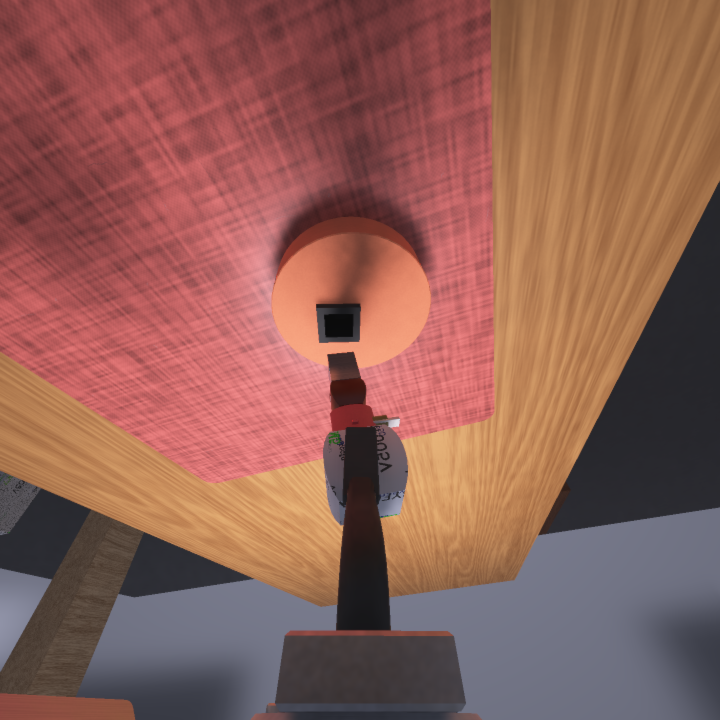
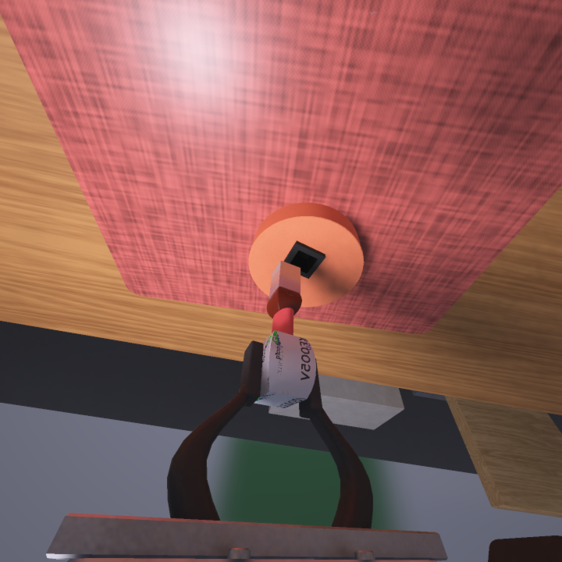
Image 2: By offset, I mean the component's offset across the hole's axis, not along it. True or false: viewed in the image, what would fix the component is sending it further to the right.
True
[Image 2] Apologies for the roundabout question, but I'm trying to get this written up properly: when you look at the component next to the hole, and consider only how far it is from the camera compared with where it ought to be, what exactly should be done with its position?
Move it farther from the camera
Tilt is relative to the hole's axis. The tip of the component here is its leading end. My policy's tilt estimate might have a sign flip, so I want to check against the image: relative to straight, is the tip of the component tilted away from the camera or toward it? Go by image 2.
The tip is tilted toward the camera.
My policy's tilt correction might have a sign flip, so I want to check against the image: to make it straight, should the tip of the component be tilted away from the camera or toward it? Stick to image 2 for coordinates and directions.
The tip should be tilted away from the camera.
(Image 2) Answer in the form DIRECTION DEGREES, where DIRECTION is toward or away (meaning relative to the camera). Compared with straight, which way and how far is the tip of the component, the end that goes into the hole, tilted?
toward 8
